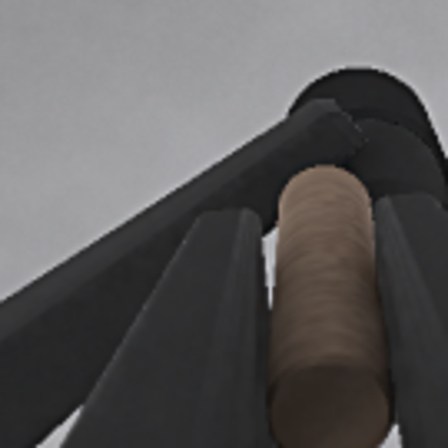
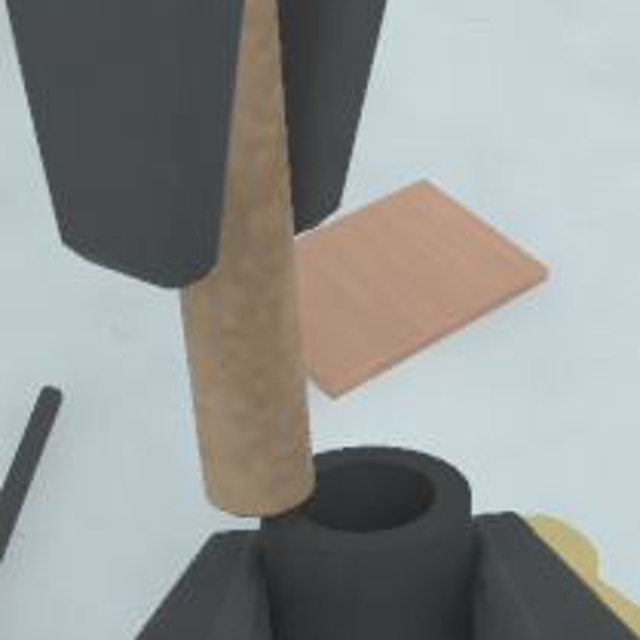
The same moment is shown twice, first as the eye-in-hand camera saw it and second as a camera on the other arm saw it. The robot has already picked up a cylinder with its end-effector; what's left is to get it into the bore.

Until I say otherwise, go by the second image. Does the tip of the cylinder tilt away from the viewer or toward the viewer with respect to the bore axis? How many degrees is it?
1° away

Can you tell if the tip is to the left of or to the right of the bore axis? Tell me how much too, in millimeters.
10 mm left

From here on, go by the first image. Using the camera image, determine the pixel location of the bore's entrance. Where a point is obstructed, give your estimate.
(383, 260)

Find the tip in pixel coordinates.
(324, 207)

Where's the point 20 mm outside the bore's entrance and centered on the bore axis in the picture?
(397, 324)

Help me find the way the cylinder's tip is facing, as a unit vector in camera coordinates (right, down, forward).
[-0.02, -0.16, 0.99]

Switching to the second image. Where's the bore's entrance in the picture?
(364, 495)

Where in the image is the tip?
(259, 491)

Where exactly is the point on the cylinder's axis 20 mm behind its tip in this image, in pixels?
(240, 305)

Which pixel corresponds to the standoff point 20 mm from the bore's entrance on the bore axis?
(355, 308)

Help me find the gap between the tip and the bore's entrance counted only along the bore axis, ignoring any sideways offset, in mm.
1

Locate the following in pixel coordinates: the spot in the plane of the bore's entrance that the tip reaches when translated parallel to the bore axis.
(261, 502)

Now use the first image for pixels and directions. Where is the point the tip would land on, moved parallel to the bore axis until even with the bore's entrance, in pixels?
(324, 204)

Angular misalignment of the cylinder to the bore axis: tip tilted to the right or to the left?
right

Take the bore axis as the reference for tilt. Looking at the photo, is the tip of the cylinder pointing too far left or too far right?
It's pointing too far right.
